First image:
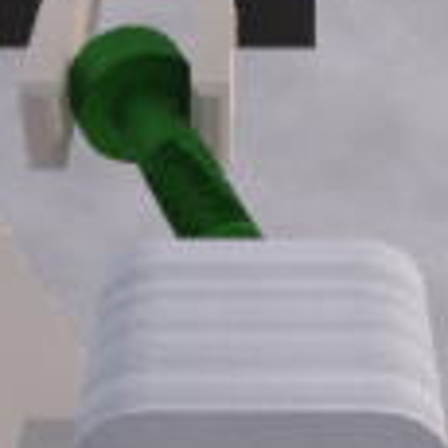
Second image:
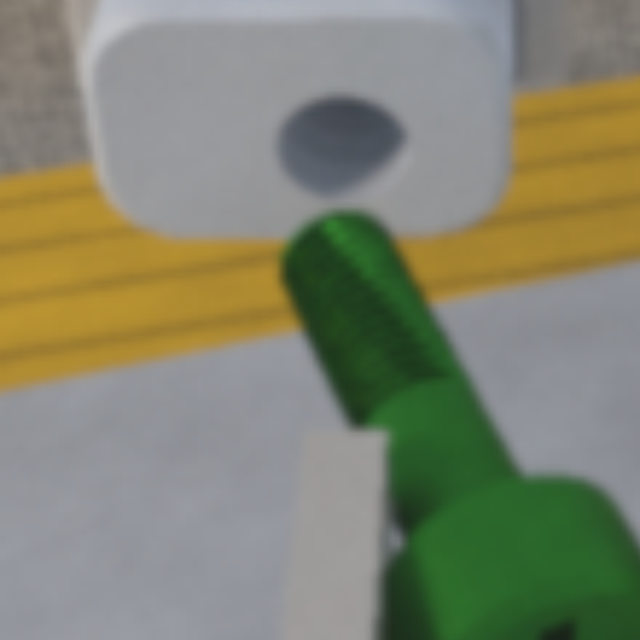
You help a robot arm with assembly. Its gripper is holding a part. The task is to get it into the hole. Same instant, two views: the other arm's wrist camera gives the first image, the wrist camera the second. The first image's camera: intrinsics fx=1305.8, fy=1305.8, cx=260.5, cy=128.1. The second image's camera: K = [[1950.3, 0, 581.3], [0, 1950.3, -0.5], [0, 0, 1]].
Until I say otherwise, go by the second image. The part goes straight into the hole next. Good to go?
Not yet. Swing the part's rear end 22° left and 4° away from the camera, pivoting on its tip. Then slide it straight in.
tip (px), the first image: [230, 255]
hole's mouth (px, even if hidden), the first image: [229, 334]
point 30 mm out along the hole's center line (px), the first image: [235, 153]
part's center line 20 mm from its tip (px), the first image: [167, 150]
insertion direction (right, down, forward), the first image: [0.00, 0.55, -0.83]
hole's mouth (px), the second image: [343, 149]
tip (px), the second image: [333, 254]
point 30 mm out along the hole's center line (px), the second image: [308, 469]
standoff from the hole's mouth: 11 mm
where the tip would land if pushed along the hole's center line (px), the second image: [345, 147]
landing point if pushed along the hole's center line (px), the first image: [228, 332]
